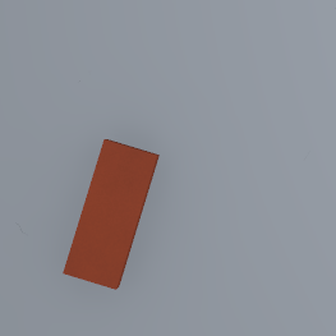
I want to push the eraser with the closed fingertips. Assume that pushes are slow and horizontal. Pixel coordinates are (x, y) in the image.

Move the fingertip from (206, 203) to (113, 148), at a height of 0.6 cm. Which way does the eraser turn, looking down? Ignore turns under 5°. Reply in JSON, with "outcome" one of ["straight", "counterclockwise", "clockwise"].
{"outcome": "counterclockwise"}
